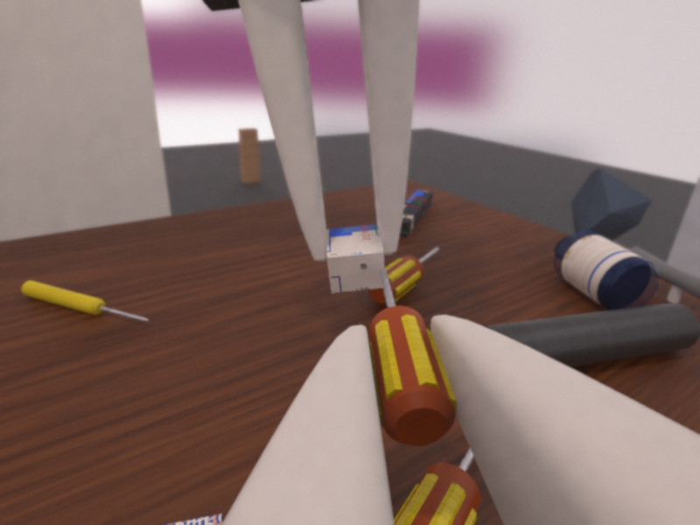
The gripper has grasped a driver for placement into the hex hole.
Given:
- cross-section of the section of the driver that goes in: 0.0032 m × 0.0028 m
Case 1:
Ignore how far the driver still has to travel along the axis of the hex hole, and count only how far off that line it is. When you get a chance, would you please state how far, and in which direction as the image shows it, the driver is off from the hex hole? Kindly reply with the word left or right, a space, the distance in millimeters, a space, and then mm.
right 8.1 mm
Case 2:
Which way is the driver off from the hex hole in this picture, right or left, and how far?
Right, 8.1 mm
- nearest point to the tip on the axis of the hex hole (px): [363, 267]
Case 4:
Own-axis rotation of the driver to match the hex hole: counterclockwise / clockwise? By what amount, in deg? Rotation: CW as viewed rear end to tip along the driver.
Hard to tell from this view: somewhere between 10 deg clockwise and 28 deg counterclockwise. I'd look again from closer, or from another side.
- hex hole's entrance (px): [363, 266]
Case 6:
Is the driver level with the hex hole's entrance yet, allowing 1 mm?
yes
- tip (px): [382, 271]
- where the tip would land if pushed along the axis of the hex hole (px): [382, 270]
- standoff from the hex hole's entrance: 0.3 mm
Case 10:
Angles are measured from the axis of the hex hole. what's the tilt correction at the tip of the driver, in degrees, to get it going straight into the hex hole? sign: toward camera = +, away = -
+5°
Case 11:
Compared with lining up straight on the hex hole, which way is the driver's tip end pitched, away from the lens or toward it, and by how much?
Away from the lens, 5°
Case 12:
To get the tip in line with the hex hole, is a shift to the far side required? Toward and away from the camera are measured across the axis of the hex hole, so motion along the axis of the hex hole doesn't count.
no
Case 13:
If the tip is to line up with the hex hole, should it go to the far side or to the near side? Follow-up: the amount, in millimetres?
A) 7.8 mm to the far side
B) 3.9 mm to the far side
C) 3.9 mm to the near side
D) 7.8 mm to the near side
C
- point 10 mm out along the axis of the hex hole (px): [365, 279]
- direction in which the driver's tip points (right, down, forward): [-0.04, -0.43, 0.90]
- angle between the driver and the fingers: 16 deg
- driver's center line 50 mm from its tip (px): [398, 336]
